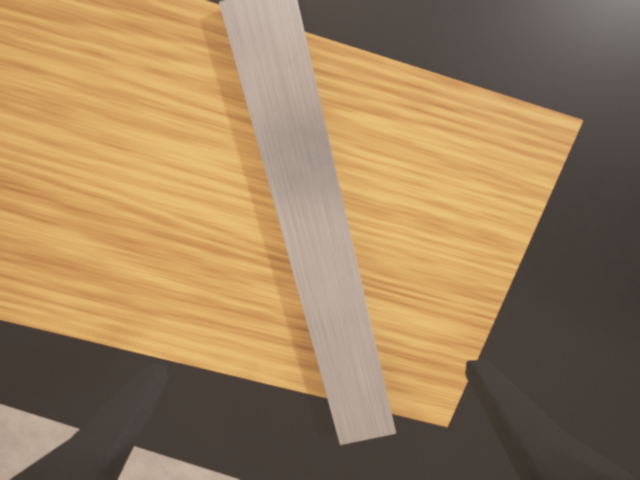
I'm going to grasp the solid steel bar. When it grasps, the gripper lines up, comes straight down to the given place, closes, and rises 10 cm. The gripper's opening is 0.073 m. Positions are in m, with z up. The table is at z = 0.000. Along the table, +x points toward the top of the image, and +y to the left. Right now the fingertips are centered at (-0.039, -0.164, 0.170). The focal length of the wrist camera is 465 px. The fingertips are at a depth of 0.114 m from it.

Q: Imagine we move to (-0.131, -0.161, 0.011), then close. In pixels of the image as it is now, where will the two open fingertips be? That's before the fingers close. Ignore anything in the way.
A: (253, 355) and (369, 354)

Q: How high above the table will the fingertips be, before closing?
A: 0.011 m

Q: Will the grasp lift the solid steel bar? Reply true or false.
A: false
